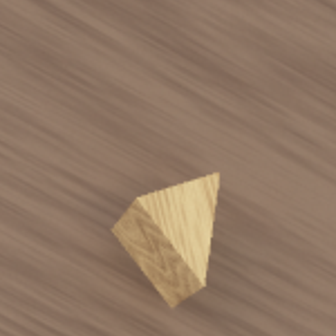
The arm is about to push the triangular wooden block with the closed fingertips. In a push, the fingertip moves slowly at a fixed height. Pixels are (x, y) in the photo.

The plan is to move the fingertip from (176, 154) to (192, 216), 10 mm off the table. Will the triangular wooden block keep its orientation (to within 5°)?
No
